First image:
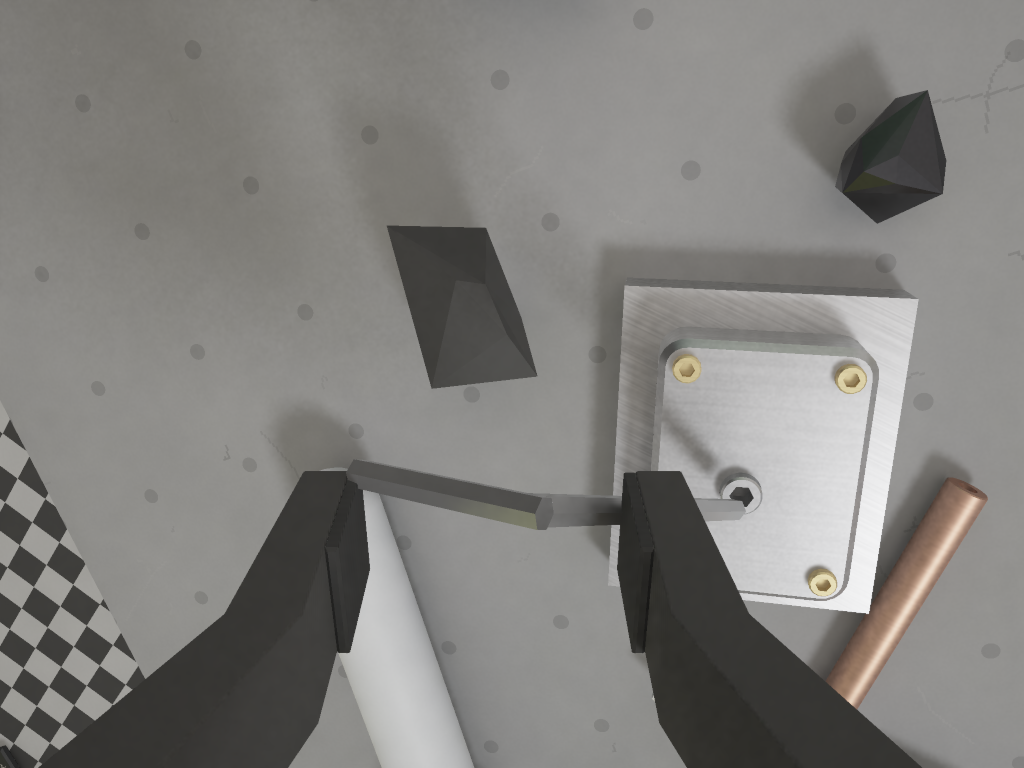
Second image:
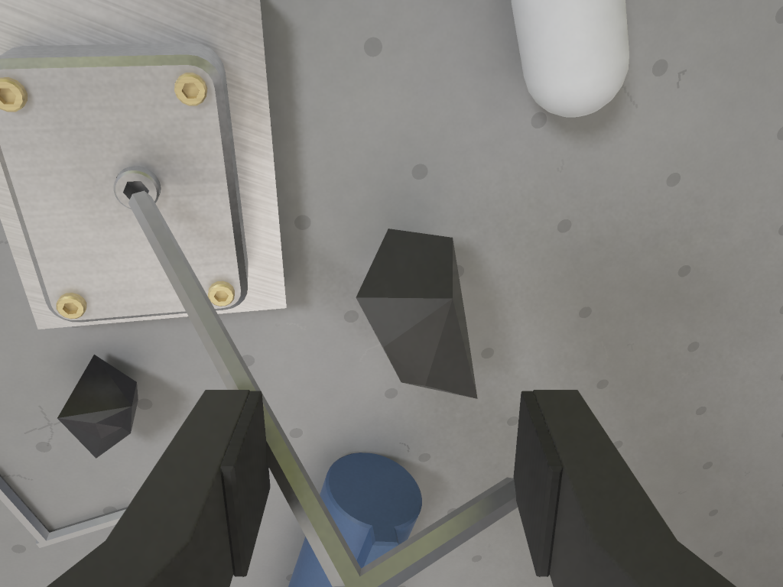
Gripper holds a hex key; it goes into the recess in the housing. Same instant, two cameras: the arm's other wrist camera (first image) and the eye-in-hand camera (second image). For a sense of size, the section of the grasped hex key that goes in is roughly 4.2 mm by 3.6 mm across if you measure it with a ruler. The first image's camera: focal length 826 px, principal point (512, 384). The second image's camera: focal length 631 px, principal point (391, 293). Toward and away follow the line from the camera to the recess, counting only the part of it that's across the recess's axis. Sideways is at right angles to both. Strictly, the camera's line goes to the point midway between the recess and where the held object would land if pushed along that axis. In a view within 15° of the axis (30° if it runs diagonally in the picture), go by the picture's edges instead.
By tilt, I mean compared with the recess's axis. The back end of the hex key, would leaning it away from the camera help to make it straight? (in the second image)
No

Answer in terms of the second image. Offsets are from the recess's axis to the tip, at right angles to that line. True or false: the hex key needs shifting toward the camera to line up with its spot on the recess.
False

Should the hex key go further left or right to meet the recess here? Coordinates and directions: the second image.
left

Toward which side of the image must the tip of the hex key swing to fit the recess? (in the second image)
Right

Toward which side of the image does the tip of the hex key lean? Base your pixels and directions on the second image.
Left
